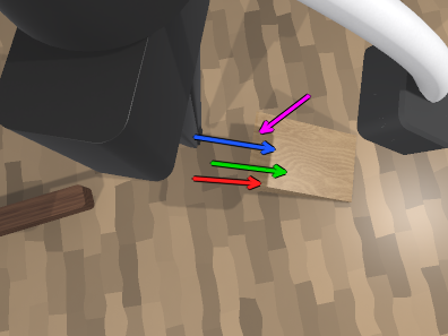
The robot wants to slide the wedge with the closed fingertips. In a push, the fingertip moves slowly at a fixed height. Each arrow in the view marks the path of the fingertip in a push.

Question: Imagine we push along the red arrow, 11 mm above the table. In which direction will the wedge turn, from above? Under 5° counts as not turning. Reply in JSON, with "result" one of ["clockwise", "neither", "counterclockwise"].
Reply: {"result": "counterclockwise"}
